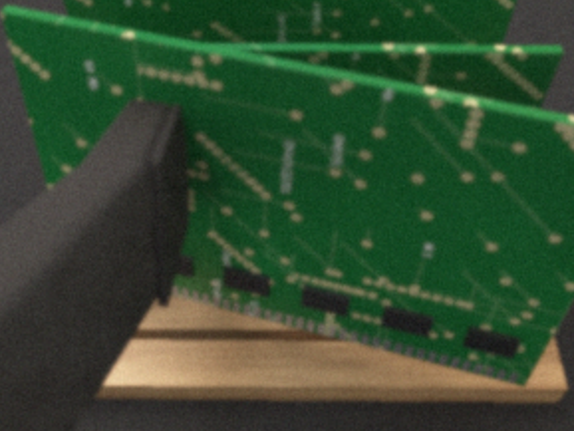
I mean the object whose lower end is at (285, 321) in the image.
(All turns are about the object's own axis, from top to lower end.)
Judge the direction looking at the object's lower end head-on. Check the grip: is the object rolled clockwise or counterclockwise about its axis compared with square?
counterclockwise
